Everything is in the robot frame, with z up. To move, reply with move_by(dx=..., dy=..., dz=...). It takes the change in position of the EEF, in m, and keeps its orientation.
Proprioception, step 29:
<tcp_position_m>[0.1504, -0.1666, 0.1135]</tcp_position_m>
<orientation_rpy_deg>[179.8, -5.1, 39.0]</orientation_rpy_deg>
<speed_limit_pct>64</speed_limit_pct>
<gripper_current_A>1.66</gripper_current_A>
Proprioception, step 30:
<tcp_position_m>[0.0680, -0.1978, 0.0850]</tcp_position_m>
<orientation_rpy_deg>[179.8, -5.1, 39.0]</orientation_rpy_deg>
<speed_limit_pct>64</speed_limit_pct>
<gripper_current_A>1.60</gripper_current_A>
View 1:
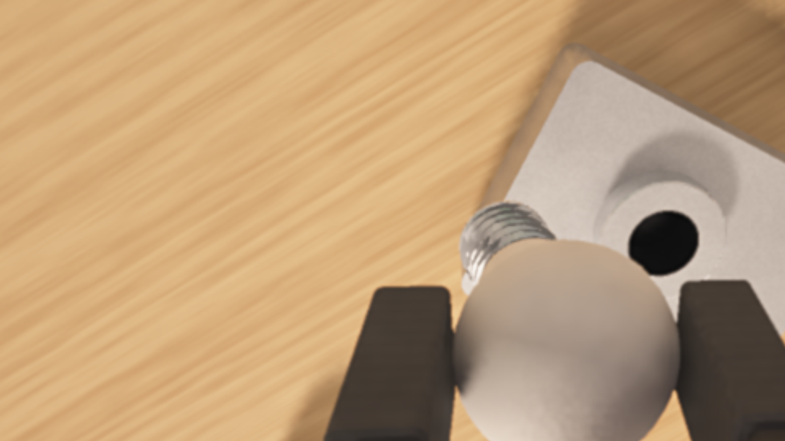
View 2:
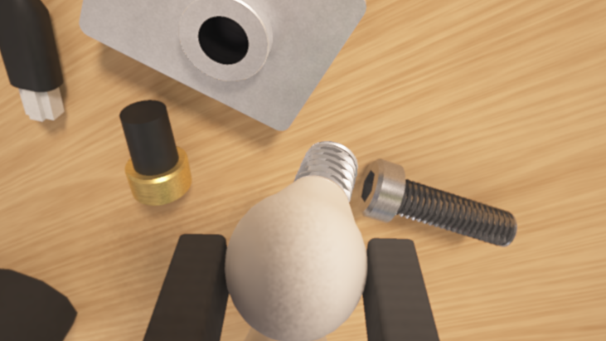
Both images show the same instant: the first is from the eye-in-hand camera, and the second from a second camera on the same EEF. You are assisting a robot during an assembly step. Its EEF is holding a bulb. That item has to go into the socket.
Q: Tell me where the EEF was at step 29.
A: [0.1504, -0.1666, 0.1135]

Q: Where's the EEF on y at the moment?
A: -0.1978 m
